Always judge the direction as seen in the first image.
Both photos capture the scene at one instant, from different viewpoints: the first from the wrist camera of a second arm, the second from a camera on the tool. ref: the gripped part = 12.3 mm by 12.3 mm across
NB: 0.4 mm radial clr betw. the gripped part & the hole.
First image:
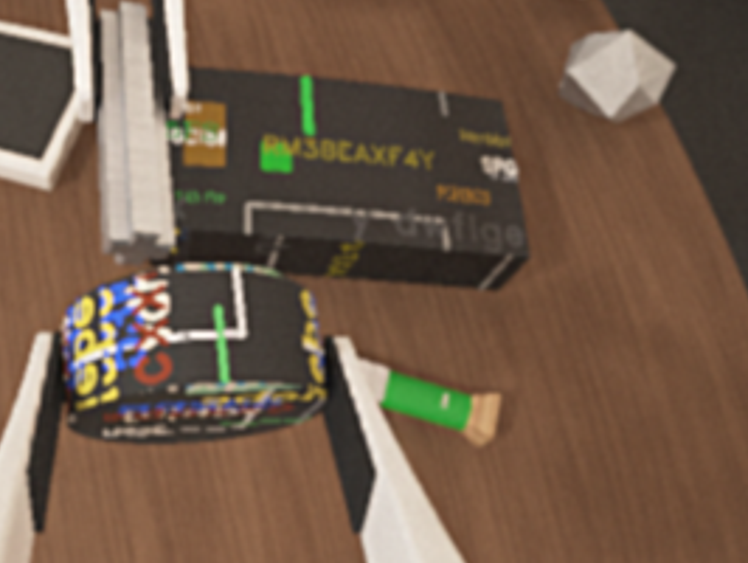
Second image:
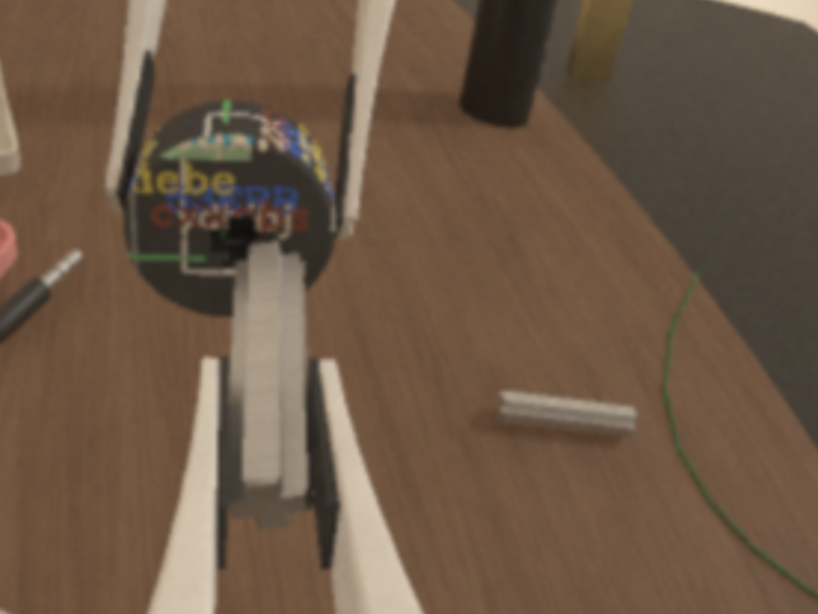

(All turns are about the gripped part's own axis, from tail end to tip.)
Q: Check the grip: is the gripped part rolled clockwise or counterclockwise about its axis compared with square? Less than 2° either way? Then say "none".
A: clockwise

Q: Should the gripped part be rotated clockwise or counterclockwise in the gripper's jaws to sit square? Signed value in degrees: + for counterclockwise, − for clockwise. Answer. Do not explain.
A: 13.2
